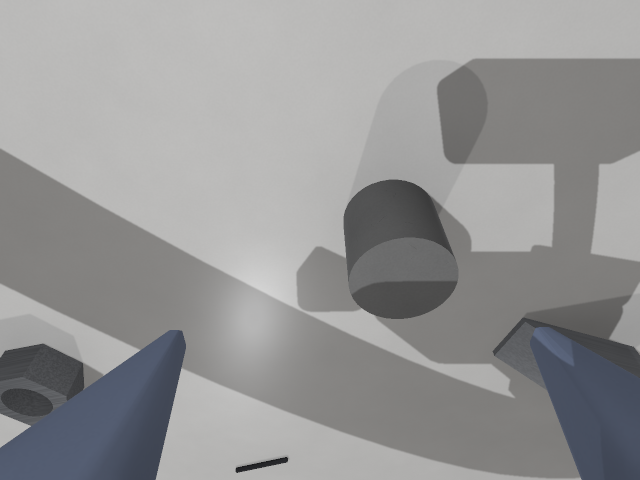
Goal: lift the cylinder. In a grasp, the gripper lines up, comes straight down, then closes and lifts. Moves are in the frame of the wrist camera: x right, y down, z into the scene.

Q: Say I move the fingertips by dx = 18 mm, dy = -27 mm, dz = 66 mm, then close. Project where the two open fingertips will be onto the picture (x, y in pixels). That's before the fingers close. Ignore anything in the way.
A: [281, 234] and [500, 232]

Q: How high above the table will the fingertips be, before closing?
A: 9 mm

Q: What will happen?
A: It's held firmly, and lifts cleanly.

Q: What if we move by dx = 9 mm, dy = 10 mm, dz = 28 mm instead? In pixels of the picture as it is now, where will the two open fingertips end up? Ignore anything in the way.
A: [240, 349] and [518, 347]

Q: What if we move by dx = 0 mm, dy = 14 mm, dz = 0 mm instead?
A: [184, 396] and [532, 393]

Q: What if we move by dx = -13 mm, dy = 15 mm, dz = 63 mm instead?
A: [198, 341] and [421, 339]

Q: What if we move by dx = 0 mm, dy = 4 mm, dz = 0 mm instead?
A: [184, 354] and [532, 350]

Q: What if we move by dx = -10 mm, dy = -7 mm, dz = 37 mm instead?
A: [188, 294] and [450, 292]

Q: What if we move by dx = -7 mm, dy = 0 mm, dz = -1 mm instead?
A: [153, 338] and [503, 335]
